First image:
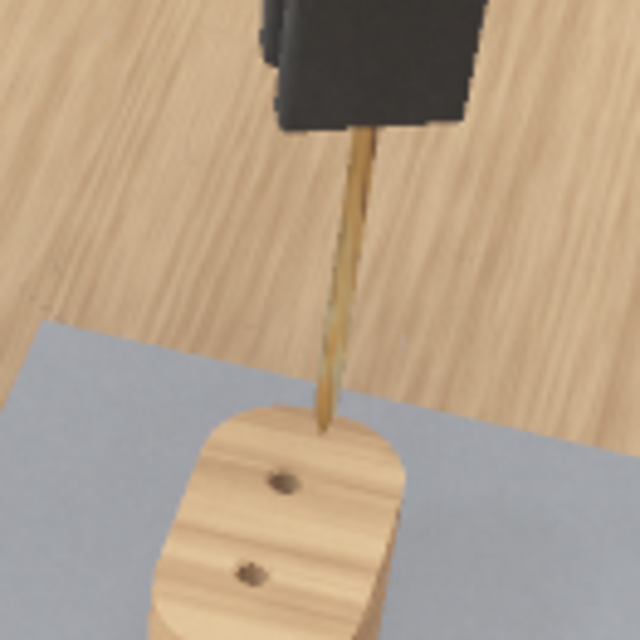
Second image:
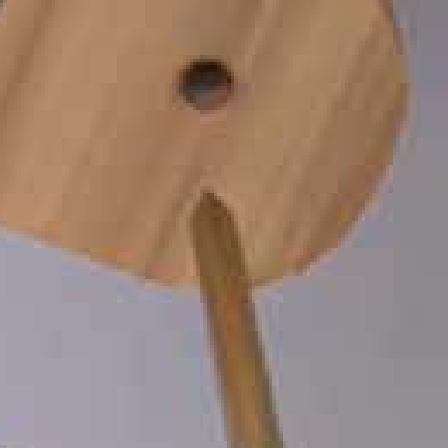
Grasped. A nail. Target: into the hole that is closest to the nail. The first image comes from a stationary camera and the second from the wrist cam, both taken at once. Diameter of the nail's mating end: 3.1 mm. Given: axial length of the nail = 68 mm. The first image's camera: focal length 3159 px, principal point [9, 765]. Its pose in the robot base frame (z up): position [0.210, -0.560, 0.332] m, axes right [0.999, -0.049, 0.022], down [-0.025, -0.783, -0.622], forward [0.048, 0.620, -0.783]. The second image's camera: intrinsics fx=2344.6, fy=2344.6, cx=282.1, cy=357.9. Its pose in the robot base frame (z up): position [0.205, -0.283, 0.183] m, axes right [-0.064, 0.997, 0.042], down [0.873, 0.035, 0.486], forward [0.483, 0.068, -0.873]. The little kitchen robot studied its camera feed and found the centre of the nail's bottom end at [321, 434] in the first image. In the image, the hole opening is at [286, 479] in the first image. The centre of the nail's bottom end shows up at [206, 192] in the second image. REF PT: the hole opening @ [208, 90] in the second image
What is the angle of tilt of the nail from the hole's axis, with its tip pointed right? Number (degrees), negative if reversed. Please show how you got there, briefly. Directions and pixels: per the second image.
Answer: Tip at [206, 192]
30 mm back along its center line: [252, 433]
If it were straight, that would be at [214, 423]
The difference has a component of 38.1 px right
At about 18.21 px/mm, that's 38.1 / 18.21 = 2.1 mm
Its rear end leans asin(2.1 / 30) = 4° that way, so its tip points left
=> -4

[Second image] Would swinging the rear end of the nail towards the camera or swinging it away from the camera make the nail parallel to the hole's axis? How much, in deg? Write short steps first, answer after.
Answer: If it were straight, the nail would be seen about 25° from end-on
It's seen about 27° from end-on
Its rear end leans 27 - 25 = 2° away from the camera, so its tip points towards the camera
=> towards, 2°

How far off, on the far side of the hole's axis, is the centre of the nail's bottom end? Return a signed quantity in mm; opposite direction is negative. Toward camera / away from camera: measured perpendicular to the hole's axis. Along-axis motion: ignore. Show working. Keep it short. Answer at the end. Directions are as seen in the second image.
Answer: The second image: tip at [206, 192], hole at [208, 90]
The first image: tip at [321, 434], hole at [286, 479]
Let g be the gap along the axis, d the offset away from the second image's camera, and s the offset to the right in the second image
s ≈ -0.3 mm
In the second image it looks 6.7 mm out along the axis: 0.38 g + 0.92 d = 6.7
In the first image it looks 6.3 mm out along the axis: 0.7 g + 0.2 d + 0.69 s = 6.3
Solving: g = 8.2 mm, d = 3.9 mm
=> 3.9

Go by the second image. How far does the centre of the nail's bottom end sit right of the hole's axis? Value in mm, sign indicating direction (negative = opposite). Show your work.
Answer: Tip at [206, 192], hole at [208, 90]
Gap along the axis ≈ 8.3 mm
Pushed straight in, it lands at [205, 141]
Its miss has a component of 4.6 px left
Scale that way ≈ 14.56 px/mm
Offset = 4.6 / 14.56 = 0.3 mm
=> -0.3
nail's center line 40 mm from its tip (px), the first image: [358, 182]
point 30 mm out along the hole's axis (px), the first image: [308, 311]
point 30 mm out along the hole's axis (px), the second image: [215, 292]
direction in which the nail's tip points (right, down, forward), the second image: [-0.11, -0.50, 0.86]
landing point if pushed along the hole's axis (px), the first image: [315, 479]

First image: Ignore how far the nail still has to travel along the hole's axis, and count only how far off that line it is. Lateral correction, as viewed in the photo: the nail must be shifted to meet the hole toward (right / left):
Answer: Left
